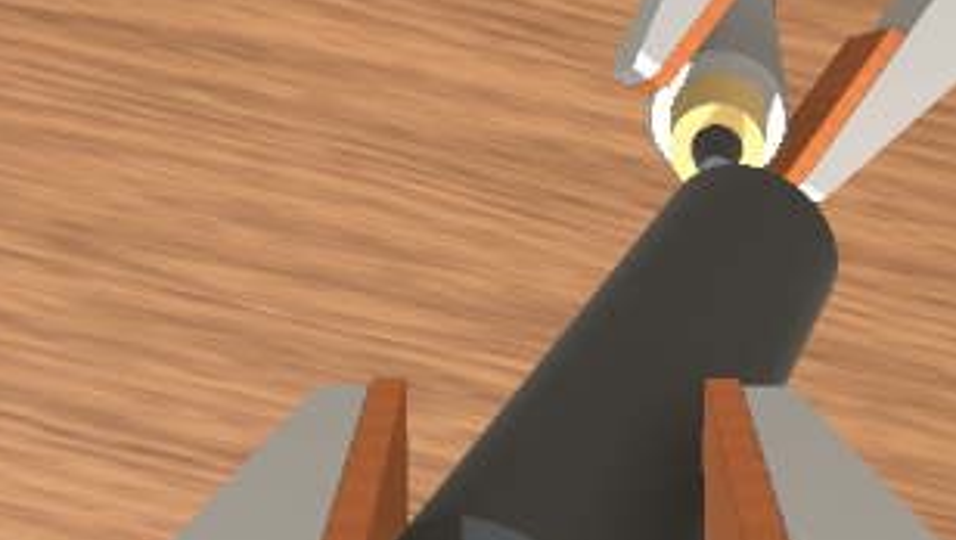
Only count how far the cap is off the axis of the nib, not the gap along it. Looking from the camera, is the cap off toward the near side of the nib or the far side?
Near side
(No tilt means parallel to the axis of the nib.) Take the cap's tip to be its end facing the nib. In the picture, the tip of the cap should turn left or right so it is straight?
left
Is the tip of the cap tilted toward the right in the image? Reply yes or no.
yes
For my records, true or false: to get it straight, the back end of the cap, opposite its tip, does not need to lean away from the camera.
True
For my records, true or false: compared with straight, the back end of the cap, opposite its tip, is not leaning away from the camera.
False
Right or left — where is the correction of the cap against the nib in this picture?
Left
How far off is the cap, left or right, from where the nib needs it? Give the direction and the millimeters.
3.2 mm right
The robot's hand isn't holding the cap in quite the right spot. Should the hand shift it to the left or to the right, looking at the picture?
It should shift it to the left.
